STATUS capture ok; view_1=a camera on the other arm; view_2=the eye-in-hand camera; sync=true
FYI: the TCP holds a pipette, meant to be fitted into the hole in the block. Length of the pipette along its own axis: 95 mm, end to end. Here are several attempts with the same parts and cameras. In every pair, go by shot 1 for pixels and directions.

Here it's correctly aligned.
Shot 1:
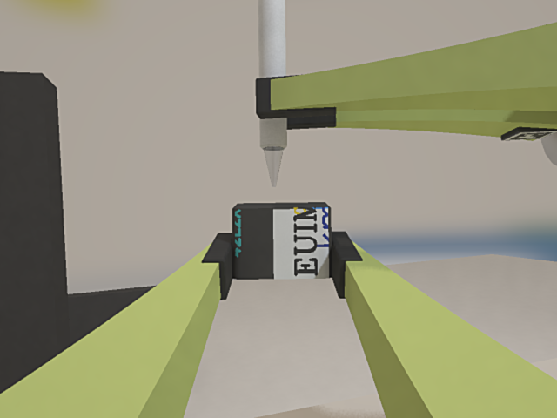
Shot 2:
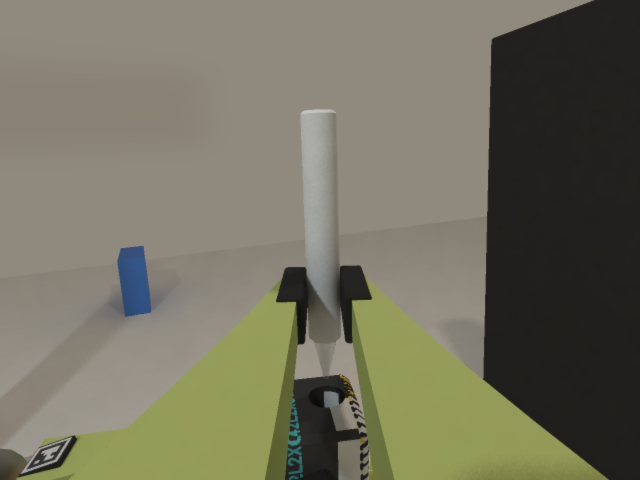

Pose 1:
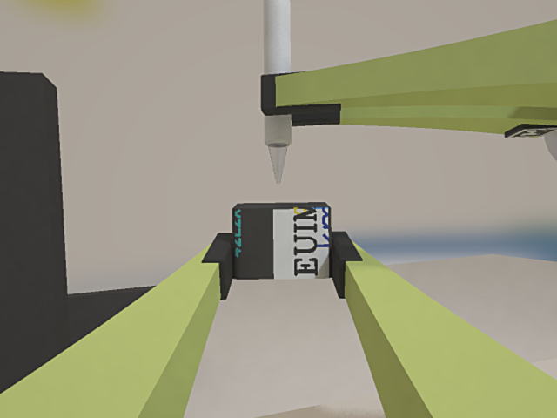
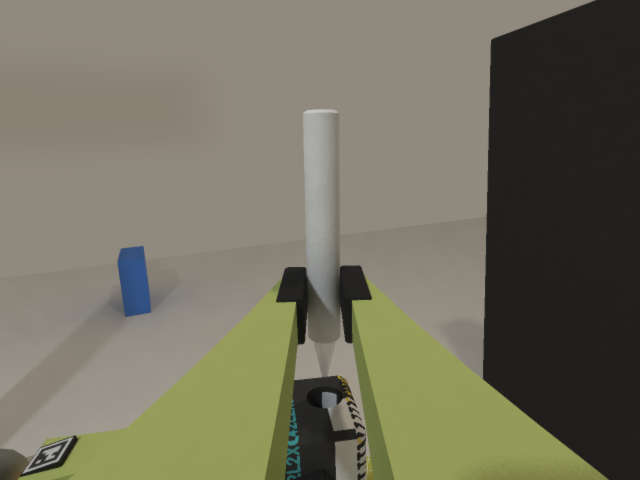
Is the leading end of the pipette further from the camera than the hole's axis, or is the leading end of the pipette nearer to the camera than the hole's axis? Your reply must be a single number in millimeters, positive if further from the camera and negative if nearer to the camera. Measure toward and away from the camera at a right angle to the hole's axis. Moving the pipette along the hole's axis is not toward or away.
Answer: 0.0

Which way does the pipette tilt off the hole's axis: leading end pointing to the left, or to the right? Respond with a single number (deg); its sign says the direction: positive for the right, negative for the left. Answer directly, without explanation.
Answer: 0
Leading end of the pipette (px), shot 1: (278, 183)
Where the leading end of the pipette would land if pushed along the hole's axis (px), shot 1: (278, 204)
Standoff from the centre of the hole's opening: 9.1 mm

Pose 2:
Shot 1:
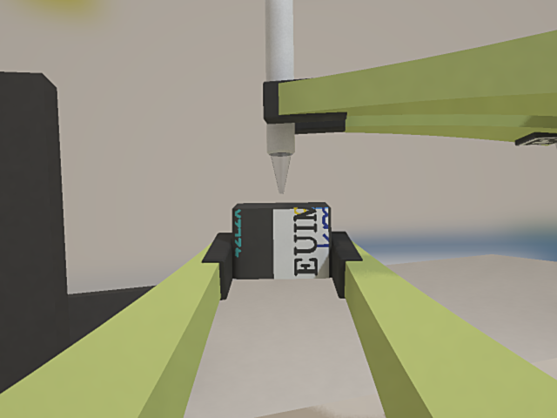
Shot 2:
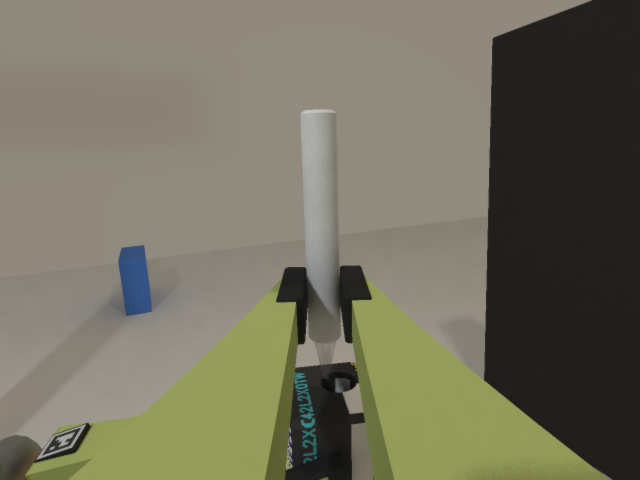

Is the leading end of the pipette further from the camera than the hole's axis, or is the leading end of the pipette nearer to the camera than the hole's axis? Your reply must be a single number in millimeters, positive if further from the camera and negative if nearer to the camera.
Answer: -5.2

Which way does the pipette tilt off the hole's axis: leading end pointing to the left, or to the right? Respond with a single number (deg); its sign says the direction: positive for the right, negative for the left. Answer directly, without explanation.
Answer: 0
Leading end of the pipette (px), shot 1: (281, 193)
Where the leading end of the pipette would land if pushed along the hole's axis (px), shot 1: (281, 204)
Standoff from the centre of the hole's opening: 4.2 mm

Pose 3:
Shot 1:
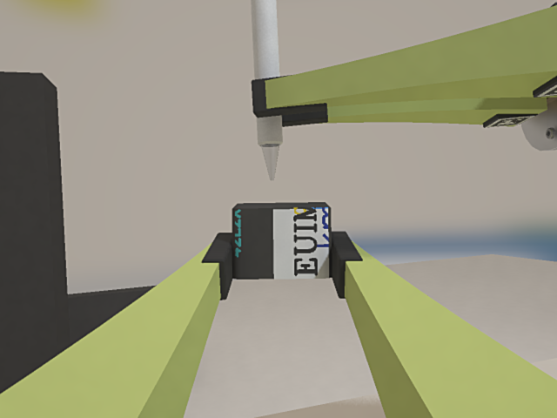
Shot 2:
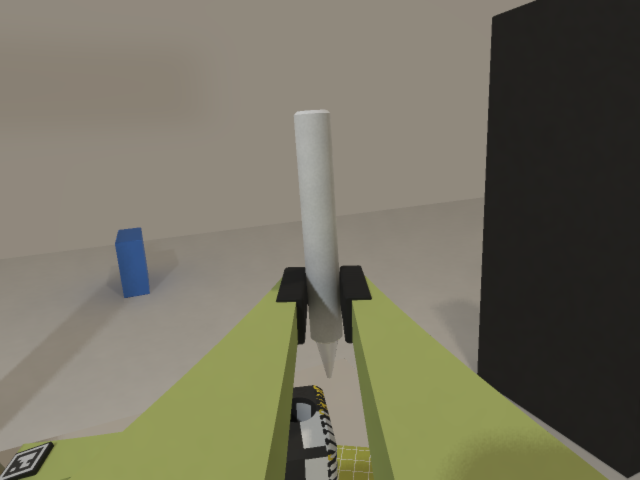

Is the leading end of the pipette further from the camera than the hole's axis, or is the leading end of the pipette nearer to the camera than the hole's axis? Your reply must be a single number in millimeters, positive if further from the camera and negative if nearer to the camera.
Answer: 12.4

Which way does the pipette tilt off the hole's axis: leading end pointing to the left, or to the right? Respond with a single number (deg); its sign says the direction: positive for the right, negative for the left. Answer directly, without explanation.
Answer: 2
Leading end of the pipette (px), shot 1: (272, 180)
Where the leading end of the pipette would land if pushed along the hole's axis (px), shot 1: (272, 205)
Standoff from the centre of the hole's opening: 11.5 mm
